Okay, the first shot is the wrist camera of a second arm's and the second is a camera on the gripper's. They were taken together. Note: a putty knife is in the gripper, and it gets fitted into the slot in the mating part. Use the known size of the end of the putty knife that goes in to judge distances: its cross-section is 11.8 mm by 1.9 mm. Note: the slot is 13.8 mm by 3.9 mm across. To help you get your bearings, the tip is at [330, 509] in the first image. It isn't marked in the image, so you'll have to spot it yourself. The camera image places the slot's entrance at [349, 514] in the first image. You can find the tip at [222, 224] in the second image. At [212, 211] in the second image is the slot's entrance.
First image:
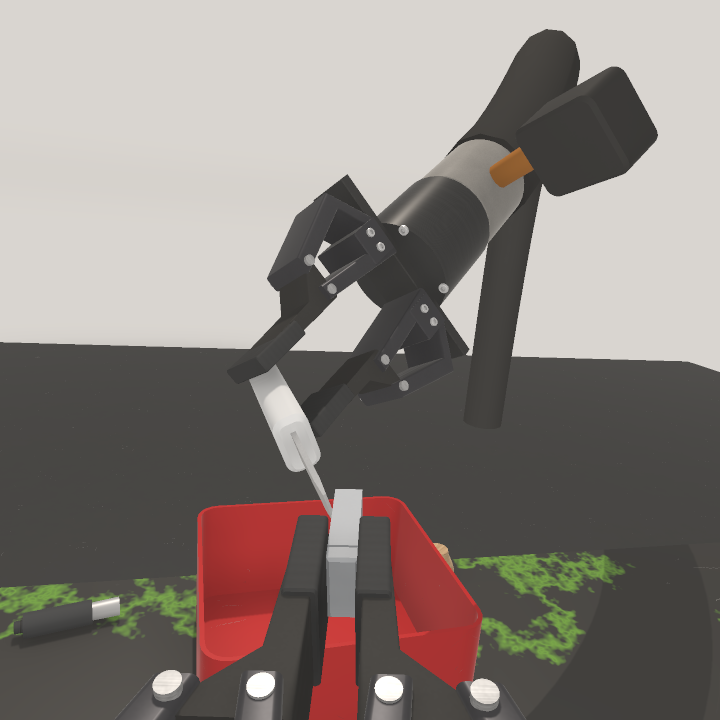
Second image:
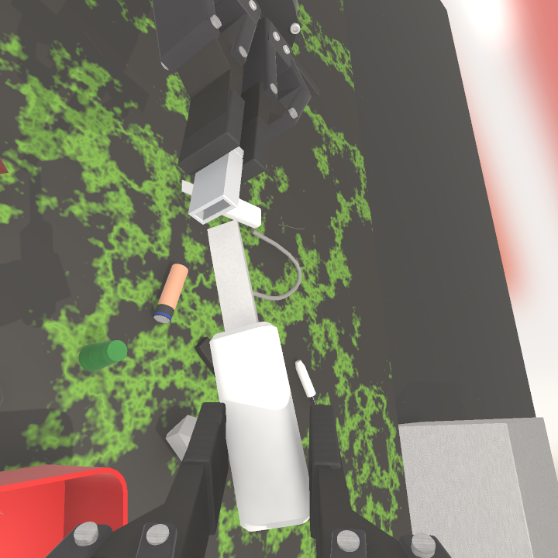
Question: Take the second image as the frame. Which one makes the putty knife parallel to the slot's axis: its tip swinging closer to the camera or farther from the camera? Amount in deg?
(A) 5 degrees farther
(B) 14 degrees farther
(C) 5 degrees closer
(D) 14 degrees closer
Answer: B

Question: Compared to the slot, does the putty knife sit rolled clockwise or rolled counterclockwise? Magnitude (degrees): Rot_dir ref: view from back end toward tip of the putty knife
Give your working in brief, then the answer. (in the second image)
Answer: Across its tip, its midline runs from [207, 229] to [236, 219]
Matched to the slot, that would run from [210, 230] to [234, 218]
So it's rolled about 17° clockwise
Final answer: Clockwise, 17 degrees

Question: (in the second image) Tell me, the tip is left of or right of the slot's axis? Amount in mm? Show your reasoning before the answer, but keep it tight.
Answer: Tip at [222, 224], slot at [212, 211]
Gap along the axis ≈ 2.5 mm
Pushed straight in, it lands at [222, 219]
Its miss has a component of 11.4 px right
Scale that way ≈ 2.83 px/mm
Offset = 11.4 / 2.83 = 4.0 mm
Final answer: Right, 4.0 mm

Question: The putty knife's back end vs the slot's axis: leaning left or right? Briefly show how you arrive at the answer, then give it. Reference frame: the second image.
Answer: Tip at [222, 224]
50 mm back along its center line: [248, 363]
If it were straight, that would be at [205, 355]
The difference has a component of 46.2 px right
At about 3.2 px/mm, that's 46.2 / 3.2 = 14.4 mm
Its back end leans asin(14.4 / 50) = 17° that way, so its tip points left
Final answer: Right

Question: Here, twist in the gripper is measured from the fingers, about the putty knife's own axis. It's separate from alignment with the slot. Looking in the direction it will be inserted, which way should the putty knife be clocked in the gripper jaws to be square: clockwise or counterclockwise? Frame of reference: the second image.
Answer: Clockwise

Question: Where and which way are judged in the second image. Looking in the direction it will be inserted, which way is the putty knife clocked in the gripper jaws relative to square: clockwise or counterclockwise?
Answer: Counterclockwise

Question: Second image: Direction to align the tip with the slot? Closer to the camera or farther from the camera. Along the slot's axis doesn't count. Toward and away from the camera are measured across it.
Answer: Closer

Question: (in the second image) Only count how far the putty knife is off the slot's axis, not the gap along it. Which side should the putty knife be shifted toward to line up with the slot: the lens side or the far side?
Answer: the lens side
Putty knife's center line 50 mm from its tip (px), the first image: [291, 431]
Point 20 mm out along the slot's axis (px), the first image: [352, 476]
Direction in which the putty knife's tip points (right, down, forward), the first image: [0.33, 0.34, -0.88]
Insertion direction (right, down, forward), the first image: [-0.04, 0.34, -0.94]
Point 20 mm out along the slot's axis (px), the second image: [205, 257]
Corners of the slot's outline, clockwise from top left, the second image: [195, 215], [223, 200], [230, 206], [202, 221]
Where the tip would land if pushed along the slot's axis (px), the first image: [329, 515]
